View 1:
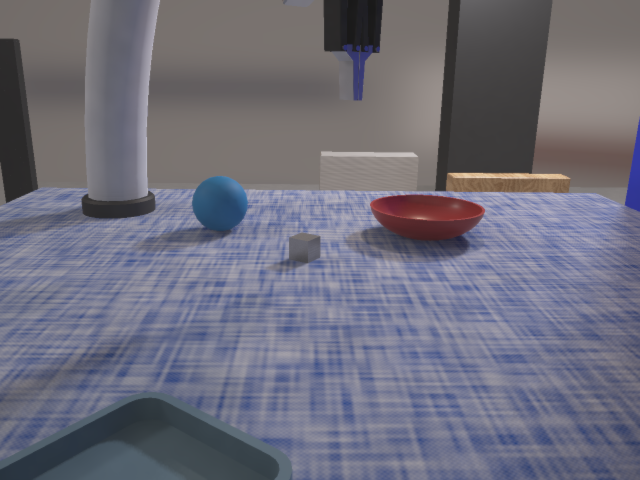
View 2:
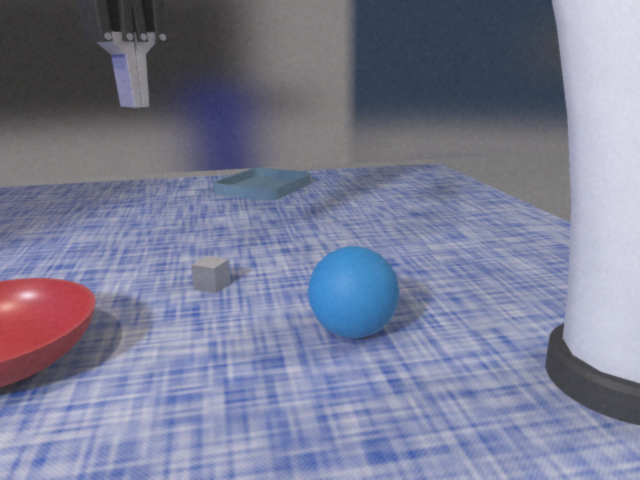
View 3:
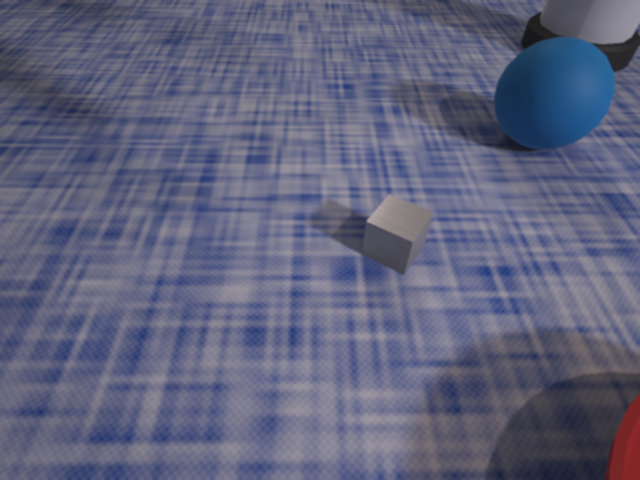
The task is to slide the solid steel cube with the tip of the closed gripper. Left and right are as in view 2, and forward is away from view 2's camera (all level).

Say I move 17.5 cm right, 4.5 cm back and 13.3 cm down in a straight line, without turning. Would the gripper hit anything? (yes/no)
yes
